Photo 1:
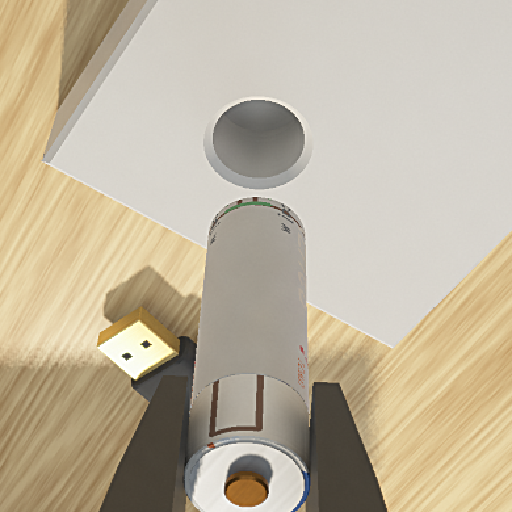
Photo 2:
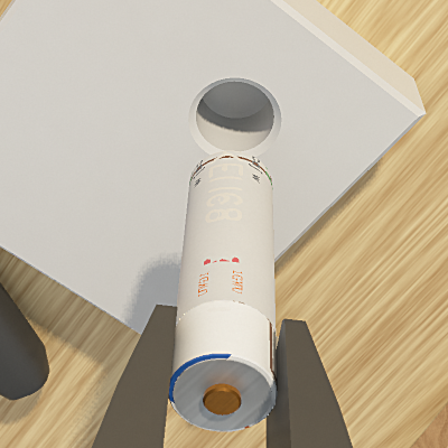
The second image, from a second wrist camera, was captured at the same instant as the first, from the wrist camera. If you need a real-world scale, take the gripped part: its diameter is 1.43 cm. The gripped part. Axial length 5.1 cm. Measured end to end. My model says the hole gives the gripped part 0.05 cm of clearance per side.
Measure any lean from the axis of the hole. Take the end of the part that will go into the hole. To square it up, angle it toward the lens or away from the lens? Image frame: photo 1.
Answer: Toward the lens
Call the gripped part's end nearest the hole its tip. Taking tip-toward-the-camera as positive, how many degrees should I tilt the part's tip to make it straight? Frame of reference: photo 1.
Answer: 3 degrees
